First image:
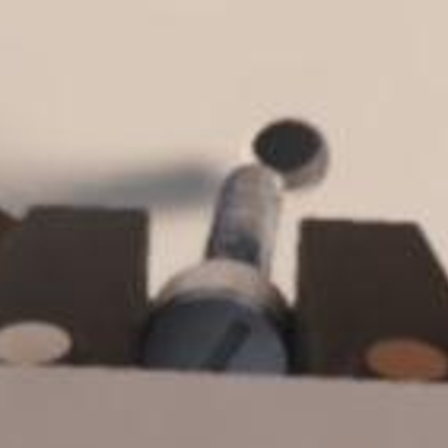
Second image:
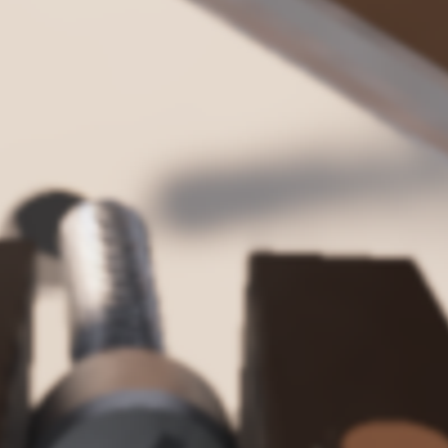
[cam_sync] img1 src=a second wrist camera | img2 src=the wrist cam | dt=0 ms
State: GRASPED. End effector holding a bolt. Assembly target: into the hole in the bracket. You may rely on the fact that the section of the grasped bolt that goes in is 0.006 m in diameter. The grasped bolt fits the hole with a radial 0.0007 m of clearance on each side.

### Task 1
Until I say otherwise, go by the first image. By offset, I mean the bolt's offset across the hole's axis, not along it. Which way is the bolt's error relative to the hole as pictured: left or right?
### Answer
Left

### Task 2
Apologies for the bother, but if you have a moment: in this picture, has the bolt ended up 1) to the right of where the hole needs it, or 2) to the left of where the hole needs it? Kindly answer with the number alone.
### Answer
2

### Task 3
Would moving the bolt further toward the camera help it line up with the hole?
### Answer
Yes

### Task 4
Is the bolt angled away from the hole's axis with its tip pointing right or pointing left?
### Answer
Right

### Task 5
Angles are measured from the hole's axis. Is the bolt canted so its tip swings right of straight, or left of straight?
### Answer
Right
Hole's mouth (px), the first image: x=286, y=157
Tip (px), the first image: x=252, y=191
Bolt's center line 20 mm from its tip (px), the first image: x=231, y=286
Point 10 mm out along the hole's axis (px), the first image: x=289, y=198
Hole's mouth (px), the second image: x=59, y=242
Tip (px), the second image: x=104, y=236
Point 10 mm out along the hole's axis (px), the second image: x=49, y=305
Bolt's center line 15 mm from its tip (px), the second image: x=116, y=339
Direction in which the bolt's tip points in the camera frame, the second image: [-0.08, -0.16, 0.98]
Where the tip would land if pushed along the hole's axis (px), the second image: x=106, y=215
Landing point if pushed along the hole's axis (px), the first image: x=252, y=177

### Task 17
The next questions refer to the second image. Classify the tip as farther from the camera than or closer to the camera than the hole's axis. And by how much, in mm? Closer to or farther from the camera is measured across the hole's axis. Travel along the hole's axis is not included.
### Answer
2.4 mm closer

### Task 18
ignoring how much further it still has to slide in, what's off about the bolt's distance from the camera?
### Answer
it's too close
